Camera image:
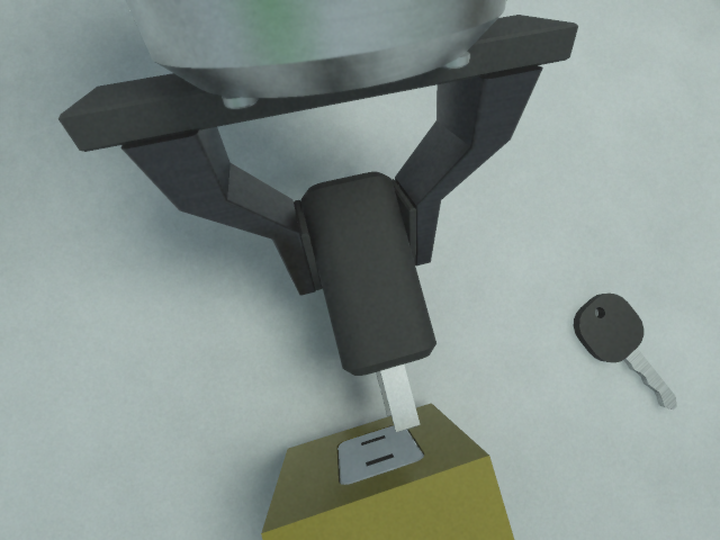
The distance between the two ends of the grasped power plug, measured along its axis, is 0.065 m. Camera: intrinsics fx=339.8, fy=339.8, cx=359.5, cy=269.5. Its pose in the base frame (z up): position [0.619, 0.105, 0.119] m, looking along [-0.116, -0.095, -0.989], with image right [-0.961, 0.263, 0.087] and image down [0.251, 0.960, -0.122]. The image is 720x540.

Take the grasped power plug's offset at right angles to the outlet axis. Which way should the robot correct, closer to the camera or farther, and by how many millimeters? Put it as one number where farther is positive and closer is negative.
-1.7 mm
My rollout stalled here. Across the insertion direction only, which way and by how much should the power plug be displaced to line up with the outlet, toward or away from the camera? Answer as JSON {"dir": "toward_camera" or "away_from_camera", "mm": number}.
{"dir": "toward_camera", "mm": 1.7}
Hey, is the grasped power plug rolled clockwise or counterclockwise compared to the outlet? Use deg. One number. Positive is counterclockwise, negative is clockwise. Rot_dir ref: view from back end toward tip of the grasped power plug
0.0
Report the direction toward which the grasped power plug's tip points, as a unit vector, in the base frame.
[0.01, 1.00, -0.01]
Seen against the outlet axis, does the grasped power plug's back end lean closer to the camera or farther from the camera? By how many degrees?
0.5 deg closer
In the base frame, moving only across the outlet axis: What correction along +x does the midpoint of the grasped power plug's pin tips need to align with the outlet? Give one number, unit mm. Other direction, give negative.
+8.9
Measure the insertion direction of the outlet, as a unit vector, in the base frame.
[0.00, 1.00, 0.00]
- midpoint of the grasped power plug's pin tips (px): [402, 420]
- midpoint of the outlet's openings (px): [376, 449]
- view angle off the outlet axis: 68.0 deg
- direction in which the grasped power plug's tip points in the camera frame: [0.25, 0.96, -0.09]
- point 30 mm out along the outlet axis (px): [346, 337]
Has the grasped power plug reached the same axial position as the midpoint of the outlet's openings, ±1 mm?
no
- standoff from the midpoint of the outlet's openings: 4.6 mm
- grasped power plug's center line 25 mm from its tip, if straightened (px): [377, 330]
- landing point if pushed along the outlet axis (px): [407, 437]
